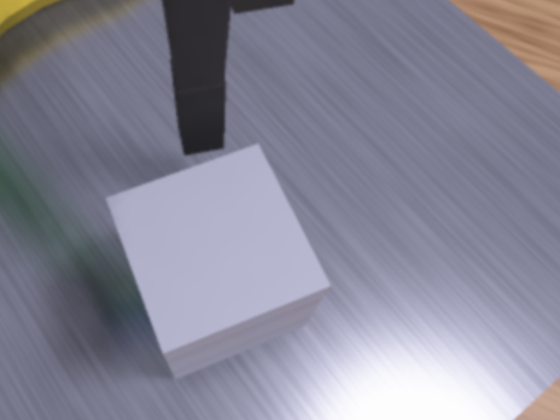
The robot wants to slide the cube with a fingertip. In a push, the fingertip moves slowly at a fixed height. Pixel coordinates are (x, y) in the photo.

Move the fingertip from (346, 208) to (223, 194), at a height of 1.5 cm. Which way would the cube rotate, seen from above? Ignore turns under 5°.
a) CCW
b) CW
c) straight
a
